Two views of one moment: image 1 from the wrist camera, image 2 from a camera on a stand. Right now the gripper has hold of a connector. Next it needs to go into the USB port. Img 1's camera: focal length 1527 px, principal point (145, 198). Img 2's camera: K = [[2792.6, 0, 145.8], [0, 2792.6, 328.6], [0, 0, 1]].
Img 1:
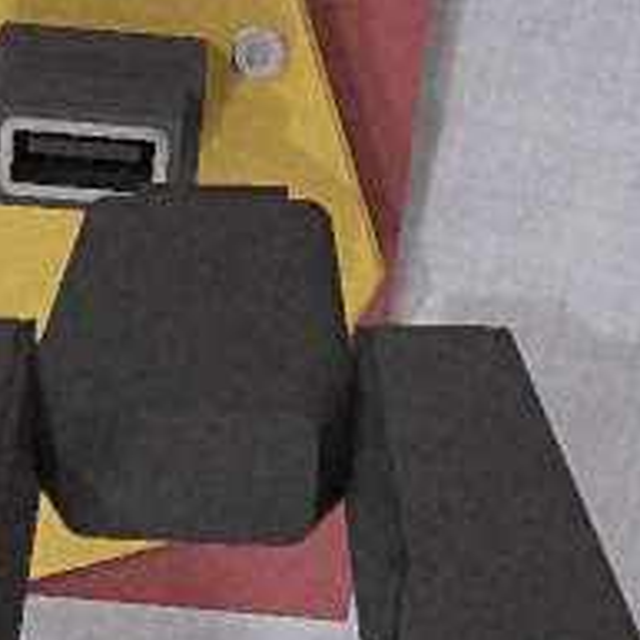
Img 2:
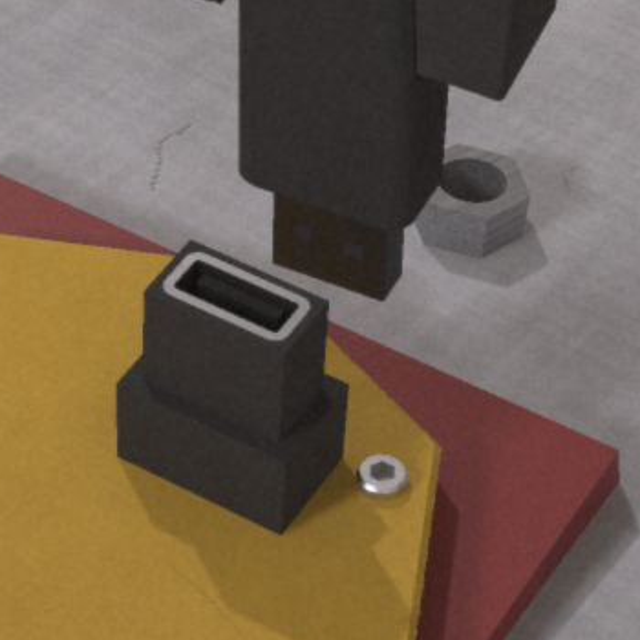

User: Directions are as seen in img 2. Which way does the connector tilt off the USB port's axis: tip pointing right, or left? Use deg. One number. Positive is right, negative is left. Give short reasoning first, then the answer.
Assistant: Tip at (336, 270)
30 mm back along its center line: (345, 27)
If it were straight, that would be at (354, 31)
The difference has a component of 9.7 px left
At about 11.21 px/mm, that's 9.7 / 11.21 = 0.9 mm
Its back end leans asin(0.9 / 30) = 2° that way, so its tip points right
So: 2
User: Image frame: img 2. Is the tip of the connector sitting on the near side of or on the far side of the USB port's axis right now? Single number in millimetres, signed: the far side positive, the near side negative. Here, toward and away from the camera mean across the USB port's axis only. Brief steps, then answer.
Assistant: Img 2: tip at (336, 270), USB port at (236, 296)
Img 1: tip at (212, 209), USB port at (82, 161)
Let g be the gap along the axis, d the offset away from img 2's camera, and s the offset to the right in img 2
s ≈ 9.8 mm
In img 2 it looks 2.9 mm out along the axis: 0.7 g + 0.71 d - 0.02 s = 2.9
In img 1 it looks 1.0 mm out along the axis: 0.29 g - 0.74 d - 0.6 s = 1.0
Solving: g = 9.9 mm, d = -5.4 mm
So: -5.4
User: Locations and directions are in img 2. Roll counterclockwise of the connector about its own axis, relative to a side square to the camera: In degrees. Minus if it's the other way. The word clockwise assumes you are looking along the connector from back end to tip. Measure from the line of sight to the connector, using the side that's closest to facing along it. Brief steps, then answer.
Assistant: Across its tip, its midline runs from (281, 250) to (393, 289)
Square to the camera, that would run from (275, 268) to (398, 272)
So it's rolled about 24° clockwise
So: -24
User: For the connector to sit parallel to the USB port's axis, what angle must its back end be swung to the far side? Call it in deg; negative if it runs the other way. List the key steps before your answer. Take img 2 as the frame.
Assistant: If it were straight, the connector would be seen about 45° from end-on
It's seen about 46° from end-on
Its back end leans 46 - 45 = 1° to the far side, so its tip points to the near side
So: -1
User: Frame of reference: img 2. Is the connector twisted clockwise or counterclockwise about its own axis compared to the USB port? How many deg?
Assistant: 4° counterclockwise
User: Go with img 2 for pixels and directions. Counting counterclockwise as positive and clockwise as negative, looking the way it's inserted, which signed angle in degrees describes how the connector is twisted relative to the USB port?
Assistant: 4°
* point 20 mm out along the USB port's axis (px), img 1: (61, 238)
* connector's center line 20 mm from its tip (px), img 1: (203, 301)
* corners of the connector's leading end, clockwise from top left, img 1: (137, 180), (288, 184), (286, 238), (137, 234)
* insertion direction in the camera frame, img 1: [0.04, -0.31, 0.95]
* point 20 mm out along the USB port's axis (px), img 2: (241, 149)
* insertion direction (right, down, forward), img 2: [0.00, 0.69, 0.72]
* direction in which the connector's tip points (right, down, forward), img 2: [0.02, 0.71, 0.71]
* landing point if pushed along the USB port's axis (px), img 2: (331, 340)
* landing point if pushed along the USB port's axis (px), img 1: (211, 173)
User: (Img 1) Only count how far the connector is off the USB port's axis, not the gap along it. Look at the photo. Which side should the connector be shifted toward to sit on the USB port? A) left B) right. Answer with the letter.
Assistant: A
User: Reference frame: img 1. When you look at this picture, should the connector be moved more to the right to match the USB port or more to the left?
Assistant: left
